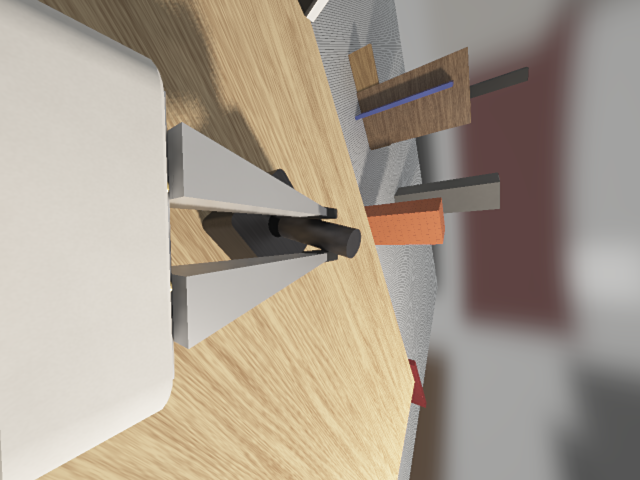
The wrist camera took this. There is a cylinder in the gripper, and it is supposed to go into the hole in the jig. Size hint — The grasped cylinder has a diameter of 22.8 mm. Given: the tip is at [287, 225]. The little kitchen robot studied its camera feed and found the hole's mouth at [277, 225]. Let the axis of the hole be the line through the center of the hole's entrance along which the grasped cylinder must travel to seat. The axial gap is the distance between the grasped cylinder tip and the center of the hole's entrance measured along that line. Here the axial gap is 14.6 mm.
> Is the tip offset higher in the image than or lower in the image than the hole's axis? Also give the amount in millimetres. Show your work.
Tip at [287, 225], hole at [277, 225]
Gap along the axis ≈ 14.6 mm
Pushed straight in, it lands at [275, 226]
Its miss has a component of 0.8 px down in the image
Scale that way ≈ 1.07 px/mm
Offset = 0.8 / 1.07 = 0.7 mm
=> 0.7 mm lower

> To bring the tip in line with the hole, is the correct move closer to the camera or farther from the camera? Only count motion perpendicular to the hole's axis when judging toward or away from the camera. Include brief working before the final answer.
Tip at [287, 225], hole at [277, 225]
Gap along the axis ≈ 14.6 mm
Pushed straight in, it lands at [275, 226]
Its miss has a component of 1.8 px closer to the camera
Scale that way ≈ 0.76 px/mm
Offset = 1.8 / 0.76 = 2.4 mm
=> farther

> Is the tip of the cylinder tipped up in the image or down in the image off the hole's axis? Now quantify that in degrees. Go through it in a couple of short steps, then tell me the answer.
Tip at [287, 225]
50 mm back along its center line: [333, 238]
If it were straight, that would be at [335, 220]
The difference has a component of 17.1 px down in the image
At about 1.28 px/mm, that's 17.1 / 1.28 = 13.4 mm
Its back end leans asin(13.4 / 50) = 16° that way, so its tip points up in the image
=> 16° up

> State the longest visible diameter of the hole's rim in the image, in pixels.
25

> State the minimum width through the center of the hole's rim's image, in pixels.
17

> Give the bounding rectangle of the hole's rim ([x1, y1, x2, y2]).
[268, 212, 285, 237]

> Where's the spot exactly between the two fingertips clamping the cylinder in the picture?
[327, 234]

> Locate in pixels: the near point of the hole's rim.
[268, 225]

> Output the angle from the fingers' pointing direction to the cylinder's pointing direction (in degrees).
91

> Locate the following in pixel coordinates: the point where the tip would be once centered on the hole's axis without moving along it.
[289, 224]

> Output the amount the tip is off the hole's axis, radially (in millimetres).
2.5
